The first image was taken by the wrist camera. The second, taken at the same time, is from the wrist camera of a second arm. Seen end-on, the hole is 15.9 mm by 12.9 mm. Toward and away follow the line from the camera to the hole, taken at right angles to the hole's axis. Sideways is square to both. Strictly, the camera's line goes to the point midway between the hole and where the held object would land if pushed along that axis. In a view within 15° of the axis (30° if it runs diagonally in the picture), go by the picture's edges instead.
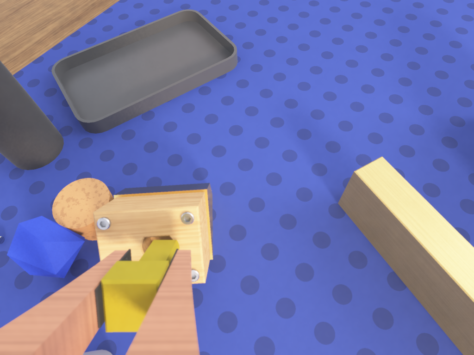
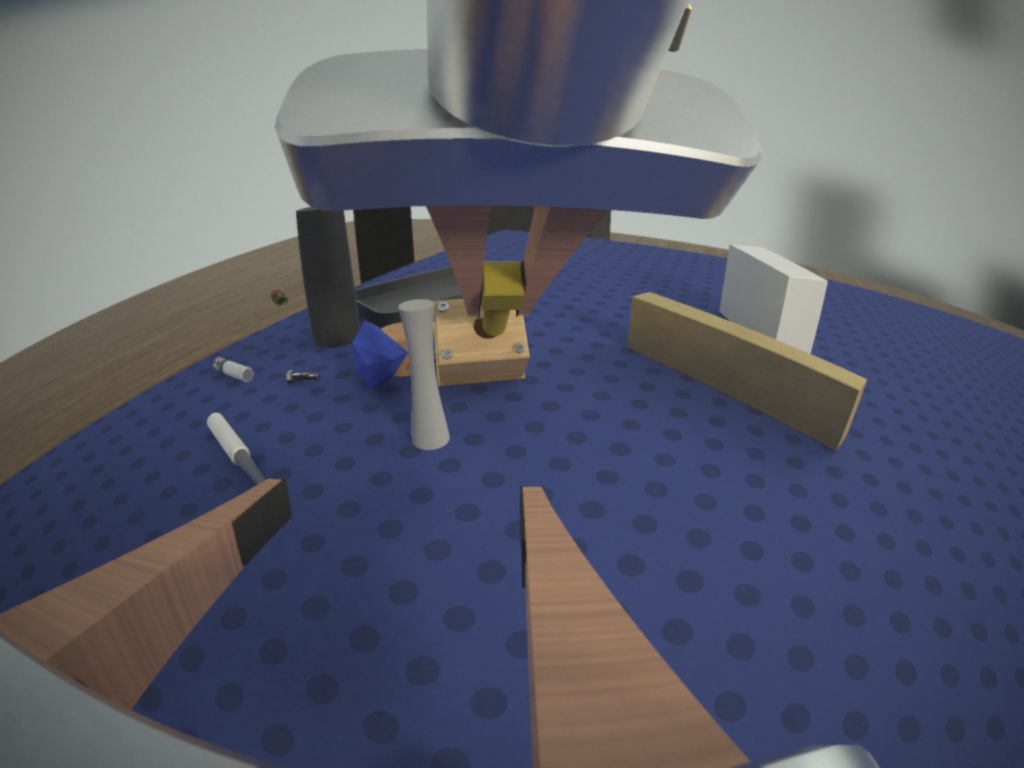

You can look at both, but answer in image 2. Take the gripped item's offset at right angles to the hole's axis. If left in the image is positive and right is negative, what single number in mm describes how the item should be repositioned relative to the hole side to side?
+4 mm
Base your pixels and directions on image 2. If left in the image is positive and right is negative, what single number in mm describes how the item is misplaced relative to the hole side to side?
-4 mm
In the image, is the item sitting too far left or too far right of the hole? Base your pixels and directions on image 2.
Right
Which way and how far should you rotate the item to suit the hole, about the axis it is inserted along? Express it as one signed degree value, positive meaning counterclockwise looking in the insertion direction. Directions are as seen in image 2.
+3°
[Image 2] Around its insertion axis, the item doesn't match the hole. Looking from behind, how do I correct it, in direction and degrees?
Counter-clockwise by 3°
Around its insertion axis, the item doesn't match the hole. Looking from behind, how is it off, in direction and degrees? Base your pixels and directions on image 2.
Clockwise by 3°
